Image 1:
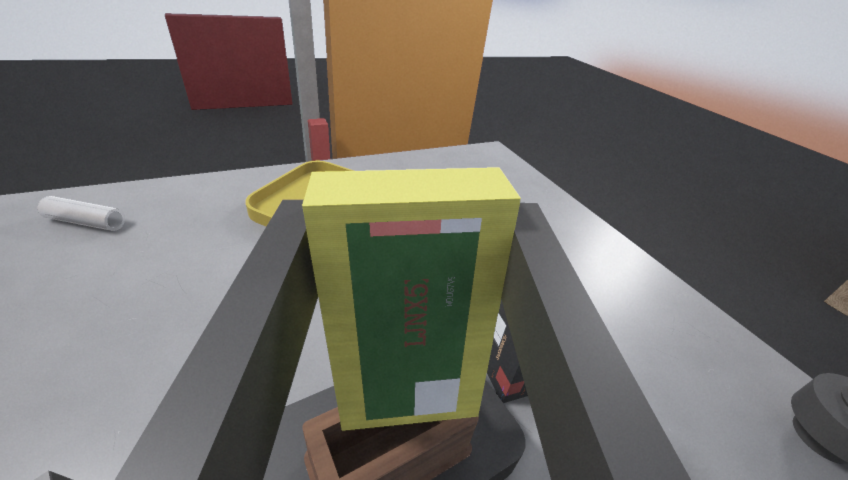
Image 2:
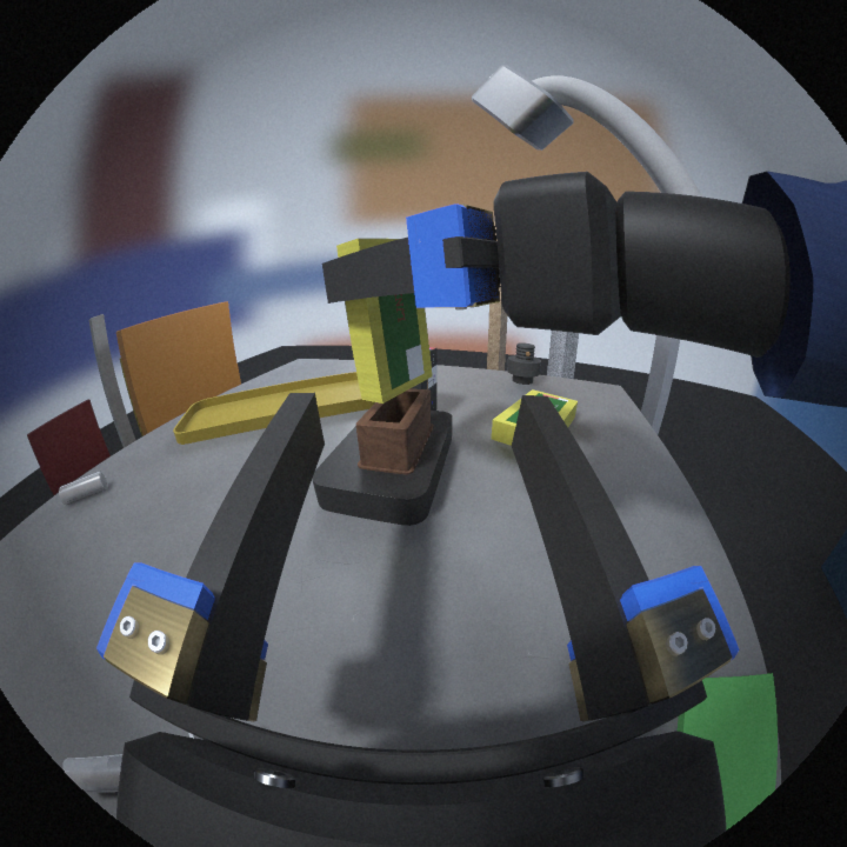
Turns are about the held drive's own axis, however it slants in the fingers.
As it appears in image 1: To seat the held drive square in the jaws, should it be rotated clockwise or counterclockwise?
clockwise
